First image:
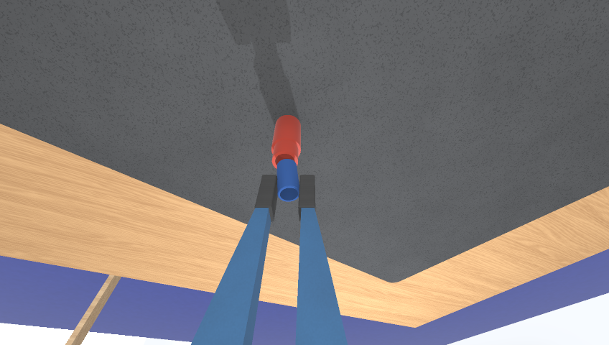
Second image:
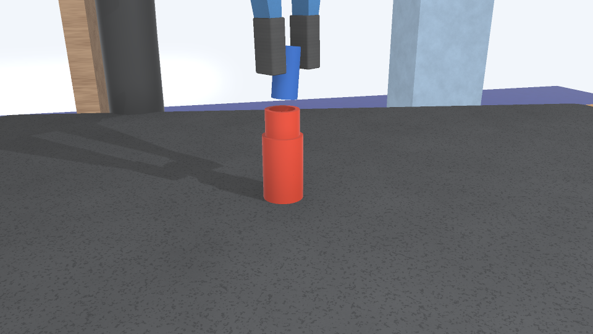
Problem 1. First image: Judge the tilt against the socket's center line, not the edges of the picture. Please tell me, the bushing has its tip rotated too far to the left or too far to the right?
Too far to the left.

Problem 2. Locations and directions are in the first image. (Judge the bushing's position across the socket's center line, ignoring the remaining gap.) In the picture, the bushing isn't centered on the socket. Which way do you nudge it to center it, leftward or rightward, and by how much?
Leftward, 1.6 mm

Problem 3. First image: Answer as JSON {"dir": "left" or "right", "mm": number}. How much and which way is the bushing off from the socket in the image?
{"dir": "right", "mm": 1.6}
